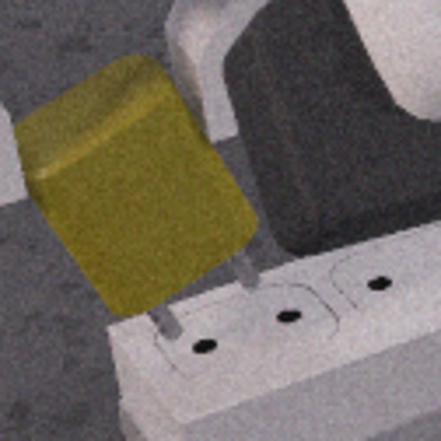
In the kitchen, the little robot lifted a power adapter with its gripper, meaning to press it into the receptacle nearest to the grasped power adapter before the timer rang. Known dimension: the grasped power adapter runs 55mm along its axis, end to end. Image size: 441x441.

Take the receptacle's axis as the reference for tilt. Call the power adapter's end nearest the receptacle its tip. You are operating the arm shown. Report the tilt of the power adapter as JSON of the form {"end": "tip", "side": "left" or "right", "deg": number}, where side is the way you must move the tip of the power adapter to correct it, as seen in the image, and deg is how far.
{"end": "tip", "side": "left", "deg": 19}
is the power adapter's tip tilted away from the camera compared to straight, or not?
yes
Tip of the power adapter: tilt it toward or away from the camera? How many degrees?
Toward, 5°
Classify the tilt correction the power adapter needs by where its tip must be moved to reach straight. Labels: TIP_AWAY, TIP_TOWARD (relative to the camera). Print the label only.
TIP_TOWARD
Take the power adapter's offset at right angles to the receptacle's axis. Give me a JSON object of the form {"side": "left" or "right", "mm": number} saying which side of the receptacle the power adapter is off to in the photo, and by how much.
{"side": "left", "mm": 5.8}
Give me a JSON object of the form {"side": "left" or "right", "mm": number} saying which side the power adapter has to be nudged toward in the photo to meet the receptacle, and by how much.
{"side": "right", "mm": 5.8}
